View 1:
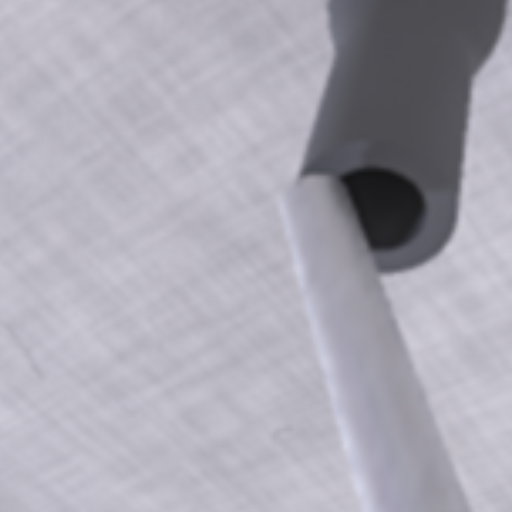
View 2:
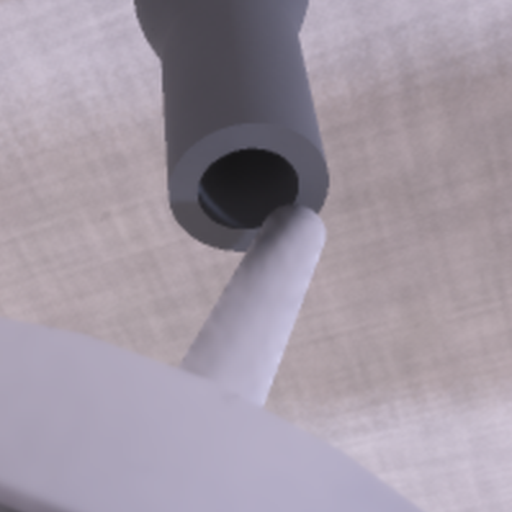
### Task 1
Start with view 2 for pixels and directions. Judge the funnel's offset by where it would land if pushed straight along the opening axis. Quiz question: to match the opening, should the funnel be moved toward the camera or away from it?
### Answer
Toward it
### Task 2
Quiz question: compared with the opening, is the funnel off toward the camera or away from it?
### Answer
Away from it
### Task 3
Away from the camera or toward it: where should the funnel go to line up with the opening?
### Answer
Toward it
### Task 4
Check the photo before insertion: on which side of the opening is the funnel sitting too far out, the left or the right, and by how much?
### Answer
The right, 3.8 mm
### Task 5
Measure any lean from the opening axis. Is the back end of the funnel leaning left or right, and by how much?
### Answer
Left, 15.2°
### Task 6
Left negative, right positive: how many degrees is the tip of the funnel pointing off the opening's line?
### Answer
15.2°
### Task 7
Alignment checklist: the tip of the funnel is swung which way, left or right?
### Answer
right
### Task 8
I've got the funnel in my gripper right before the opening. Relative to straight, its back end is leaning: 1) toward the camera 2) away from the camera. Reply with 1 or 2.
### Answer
1
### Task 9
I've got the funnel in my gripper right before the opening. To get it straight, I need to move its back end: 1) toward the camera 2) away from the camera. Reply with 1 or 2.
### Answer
2
